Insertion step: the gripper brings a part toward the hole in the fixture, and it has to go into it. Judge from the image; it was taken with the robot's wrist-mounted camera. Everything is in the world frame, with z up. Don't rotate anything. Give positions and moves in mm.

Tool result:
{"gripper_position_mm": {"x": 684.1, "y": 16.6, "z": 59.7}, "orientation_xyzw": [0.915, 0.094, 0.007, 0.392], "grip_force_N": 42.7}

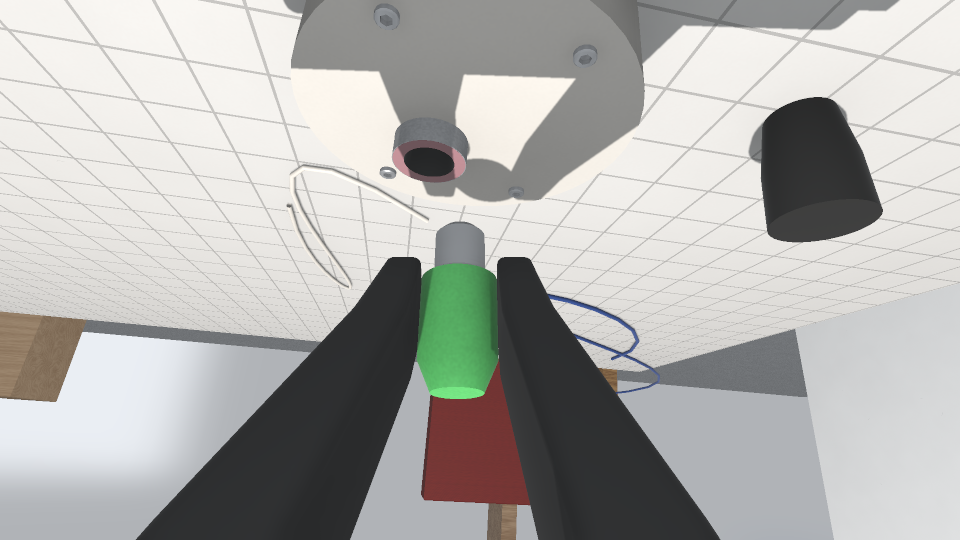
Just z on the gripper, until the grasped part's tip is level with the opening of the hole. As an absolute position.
{"x": 684.1, "y": 16.6, "z": 44.7}
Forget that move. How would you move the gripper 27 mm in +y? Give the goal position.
{"x": 684.1, "y": 43.6, "z": 59.7}
